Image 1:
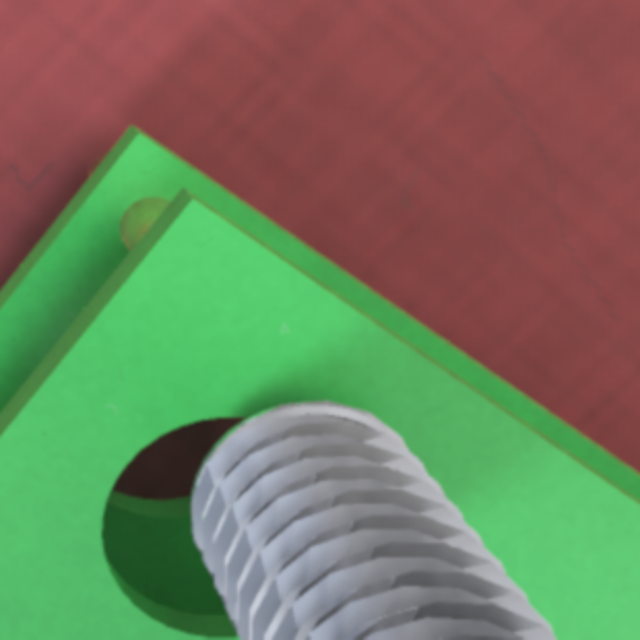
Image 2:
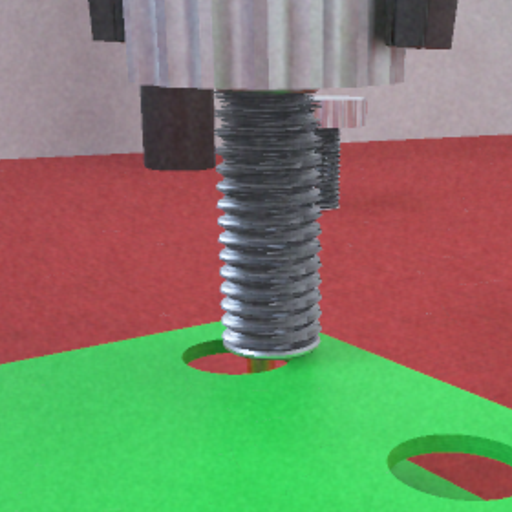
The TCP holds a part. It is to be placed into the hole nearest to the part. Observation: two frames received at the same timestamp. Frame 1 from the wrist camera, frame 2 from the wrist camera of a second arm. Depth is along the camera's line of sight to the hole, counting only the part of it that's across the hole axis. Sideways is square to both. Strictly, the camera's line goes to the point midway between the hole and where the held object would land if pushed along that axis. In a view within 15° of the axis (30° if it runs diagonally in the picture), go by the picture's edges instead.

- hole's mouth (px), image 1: (226, 529)
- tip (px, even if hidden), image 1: (303, 499)
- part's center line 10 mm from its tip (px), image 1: (360, 594)
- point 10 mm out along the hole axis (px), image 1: (274, 621)
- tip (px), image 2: (271, 344)
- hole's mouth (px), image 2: (237, 355)
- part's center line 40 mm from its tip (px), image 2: (267, 76)
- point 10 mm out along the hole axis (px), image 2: (236, 293)
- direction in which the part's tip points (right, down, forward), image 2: [0.00, 0.93, 0.38]
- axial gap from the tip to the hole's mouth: 1.3 mm
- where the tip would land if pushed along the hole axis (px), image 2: (271, 352)
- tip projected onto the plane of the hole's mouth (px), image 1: (296, 489)

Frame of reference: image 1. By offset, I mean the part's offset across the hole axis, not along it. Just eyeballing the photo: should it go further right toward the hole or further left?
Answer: It should go further left.

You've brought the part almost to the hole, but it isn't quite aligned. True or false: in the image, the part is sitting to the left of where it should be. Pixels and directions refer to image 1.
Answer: False

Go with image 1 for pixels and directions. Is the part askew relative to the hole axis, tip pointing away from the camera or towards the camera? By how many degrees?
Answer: towards, 1°

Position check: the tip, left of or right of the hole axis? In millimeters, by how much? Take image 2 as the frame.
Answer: right, 5.5 mm

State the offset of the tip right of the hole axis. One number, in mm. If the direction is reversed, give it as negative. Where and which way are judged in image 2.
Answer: 5.5
